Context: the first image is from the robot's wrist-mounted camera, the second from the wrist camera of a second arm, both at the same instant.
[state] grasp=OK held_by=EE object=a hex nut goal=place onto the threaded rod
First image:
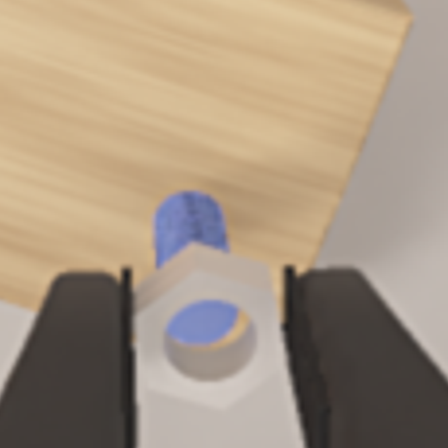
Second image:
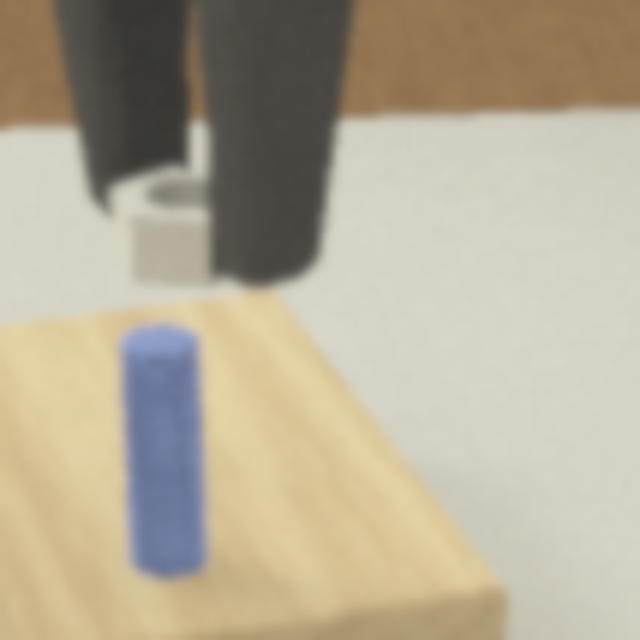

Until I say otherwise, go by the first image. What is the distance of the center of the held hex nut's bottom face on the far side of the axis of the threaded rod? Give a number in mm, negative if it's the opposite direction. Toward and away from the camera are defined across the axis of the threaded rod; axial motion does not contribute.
-3.5

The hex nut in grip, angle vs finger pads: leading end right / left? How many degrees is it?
0°

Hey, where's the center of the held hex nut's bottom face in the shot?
[206, 310]

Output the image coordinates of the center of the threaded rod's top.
[199, 312]

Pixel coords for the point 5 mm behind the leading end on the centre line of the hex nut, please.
[209, 332]

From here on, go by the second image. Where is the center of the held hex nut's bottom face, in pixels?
[189, 262]

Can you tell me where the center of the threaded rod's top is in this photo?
[159, 339]

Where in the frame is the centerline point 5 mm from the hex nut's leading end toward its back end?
[188, 212]

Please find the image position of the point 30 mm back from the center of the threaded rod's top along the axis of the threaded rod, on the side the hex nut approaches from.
[147, 32]

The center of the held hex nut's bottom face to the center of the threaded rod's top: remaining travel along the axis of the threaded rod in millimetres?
7.0 mm

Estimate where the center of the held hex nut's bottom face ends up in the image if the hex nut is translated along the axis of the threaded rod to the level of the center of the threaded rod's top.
[192, 330]

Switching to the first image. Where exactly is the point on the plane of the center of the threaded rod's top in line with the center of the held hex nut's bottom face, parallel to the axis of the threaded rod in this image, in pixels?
[202, 280]
